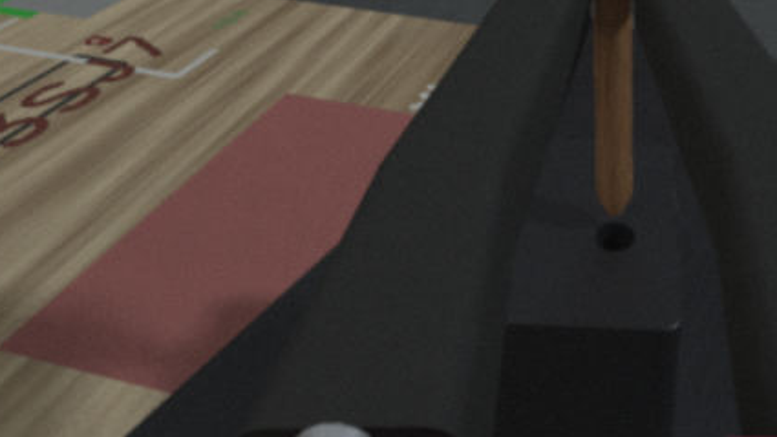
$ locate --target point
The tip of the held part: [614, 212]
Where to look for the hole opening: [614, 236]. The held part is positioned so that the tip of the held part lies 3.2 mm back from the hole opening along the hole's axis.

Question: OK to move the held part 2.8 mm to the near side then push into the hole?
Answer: No. Tilt the held part's back end 3° right and 5° to the near side, pivoting on its tip. Then make that move, and guide it straight in.
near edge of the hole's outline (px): [614, 251]
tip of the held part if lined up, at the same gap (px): [615, 222]
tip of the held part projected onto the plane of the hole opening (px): [613, 225]
